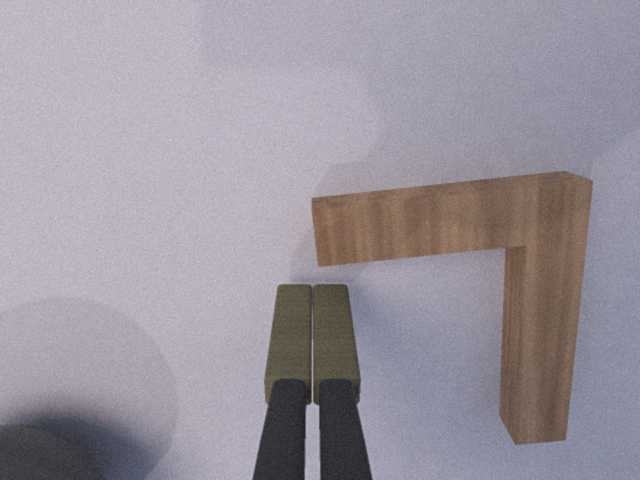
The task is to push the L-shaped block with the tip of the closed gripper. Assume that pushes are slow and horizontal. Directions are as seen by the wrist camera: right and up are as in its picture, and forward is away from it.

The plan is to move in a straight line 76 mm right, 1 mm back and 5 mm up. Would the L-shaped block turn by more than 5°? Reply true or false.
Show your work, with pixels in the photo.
The push goes from [312, 295] to [578, 278].
In the photo, it goes mostly right.
The center of mass is at [491, 280].
The push's line passes through the center of mass.
Pushing right, through the center of mass, slides it with almost no turn.
Answer: false

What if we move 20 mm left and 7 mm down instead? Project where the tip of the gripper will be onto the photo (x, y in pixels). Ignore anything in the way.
[242, 320]

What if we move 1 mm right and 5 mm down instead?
[315, 314]

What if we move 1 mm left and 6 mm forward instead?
[310, 293]
